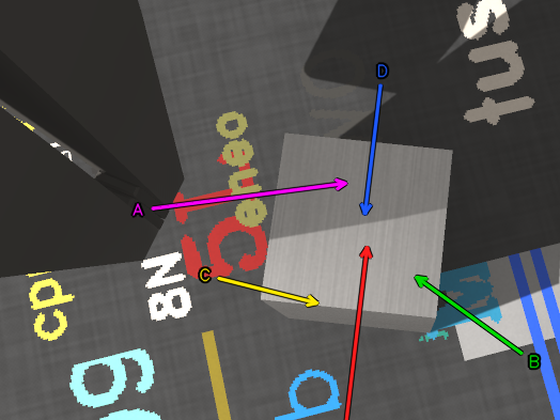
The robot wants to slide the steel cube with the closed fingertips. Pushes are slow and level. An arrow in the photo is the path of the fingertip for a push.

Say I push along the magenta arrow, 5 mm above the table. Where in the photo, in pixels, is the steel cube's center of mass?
(363, 241)

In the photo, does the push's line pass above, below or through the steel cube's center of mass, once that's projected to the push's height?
Above it

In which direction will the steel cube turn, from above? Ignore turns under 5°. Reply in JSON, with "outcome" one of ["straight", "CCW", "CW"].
{"outcome": "CW"}
